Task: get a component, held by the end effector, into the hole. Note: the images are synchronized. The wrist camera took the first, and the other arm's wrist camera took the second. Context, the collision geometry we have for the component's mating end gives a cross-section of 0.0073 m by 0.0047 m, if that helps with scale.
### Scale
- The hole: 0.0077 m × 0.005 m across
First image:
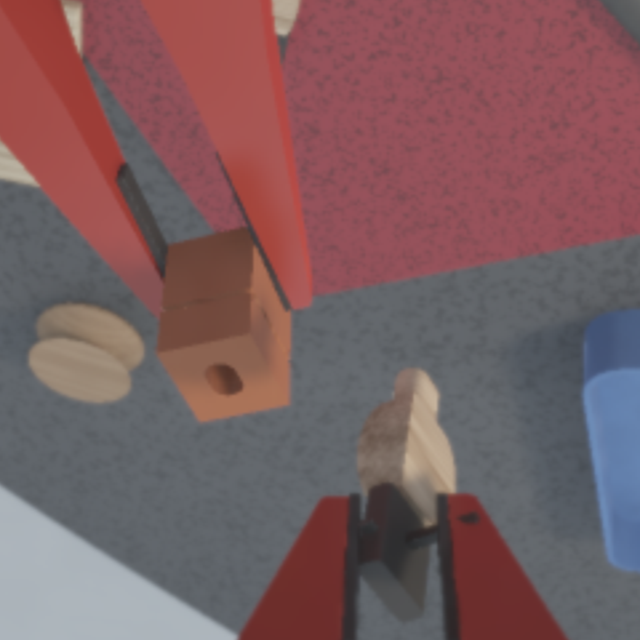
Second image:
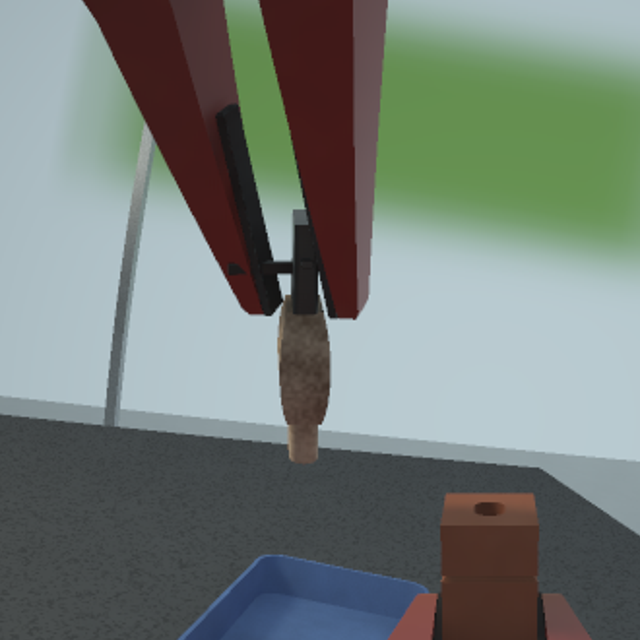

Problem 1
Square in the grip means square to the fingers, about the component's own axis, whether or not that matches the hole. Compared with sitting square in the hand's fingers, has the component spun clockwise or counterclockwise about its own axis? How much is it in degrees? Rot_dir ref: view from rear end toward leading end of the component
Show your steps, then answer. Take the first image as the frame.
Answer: Across its leading end, its midline runs from (402, 391) to (431, 381)
Square in the fingers, that would run from (400, 385) to (433, 387)
So it's rolled about 29° counterclockwise
Final answer: 29 degrees counterclockwise
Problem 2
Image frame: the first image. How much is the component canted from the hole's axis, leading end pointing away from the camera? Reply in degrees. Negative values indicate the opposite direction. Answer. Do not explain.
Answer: +11
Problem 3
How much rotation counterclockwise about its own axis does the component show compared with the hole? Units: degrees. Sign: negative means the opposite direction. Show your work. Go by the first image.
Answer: Across its leading end, its midline runs from (402, 391) to (431, 381)
Matched to the hole, that would run from (401, 388) to (433, 384)
So it's rolled about 14° counterclockwise
Final answer: +14
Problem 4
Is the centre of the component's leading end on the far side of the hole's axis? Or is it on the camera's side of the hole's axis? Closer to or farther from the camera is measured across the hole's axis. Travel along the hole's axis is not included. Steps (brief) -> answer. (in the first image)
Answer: The first image: leading end at (417, 386), hole at (223, 379)
The second image: leading end at (303, 454), hole at (489, 508)
Let g be the gap along the axis, d the offset away from the first image's camera, and s the offset to the right in the first image
s ≈ 28.1 mm
In the first image it looks -0.7 mm out along the axis: 0.78 g + 0.63 d - 0.06 s = -0.7
In the second image it looks 8.5 mm out along the axis: 0.96 g + 0.28 d + 0.09 s = 8.5
Solving: g = 9.0 mm, d = -9.6 mm
Final answer: camera's side
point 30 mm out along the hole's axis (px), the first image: (214, 550)
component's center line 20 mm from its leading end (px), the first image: (404, 485)
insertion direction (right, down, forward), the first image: [-0.05, -0.69, 0.72]
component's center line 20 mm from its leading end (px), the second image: (303, 335)
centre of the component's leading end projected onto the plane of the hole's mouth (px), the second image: (305, 508)
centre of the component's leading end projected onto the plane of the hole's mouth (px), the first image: (413, 338)
